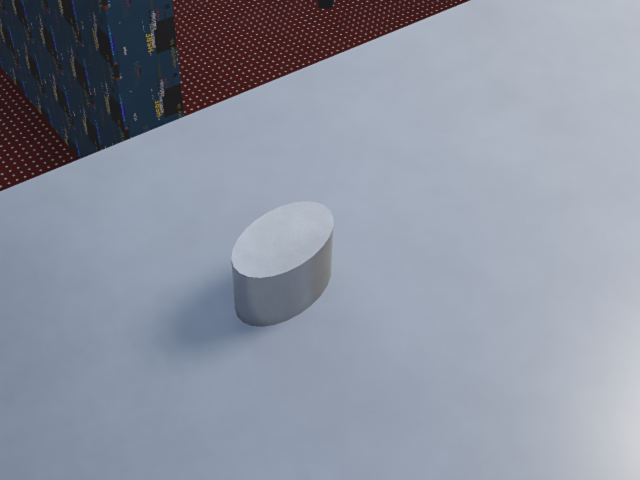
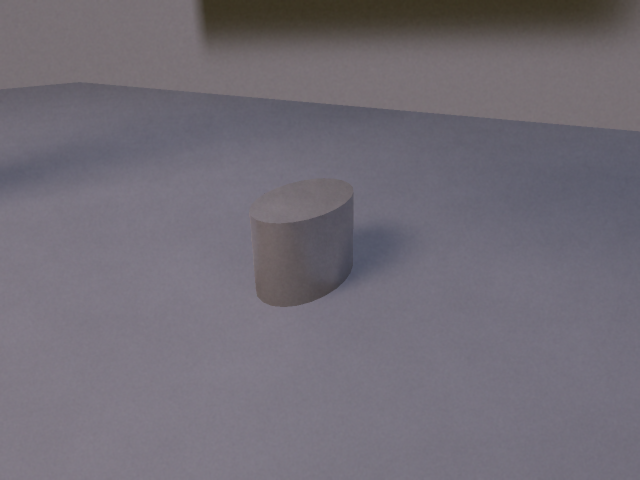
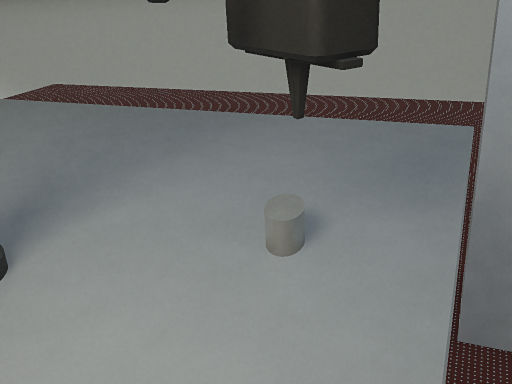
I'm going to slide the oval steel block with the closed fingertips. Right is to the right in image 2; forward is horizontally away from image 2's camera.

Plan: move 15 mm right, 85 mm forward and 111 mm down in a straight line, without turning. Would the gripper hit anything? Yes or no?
Yes
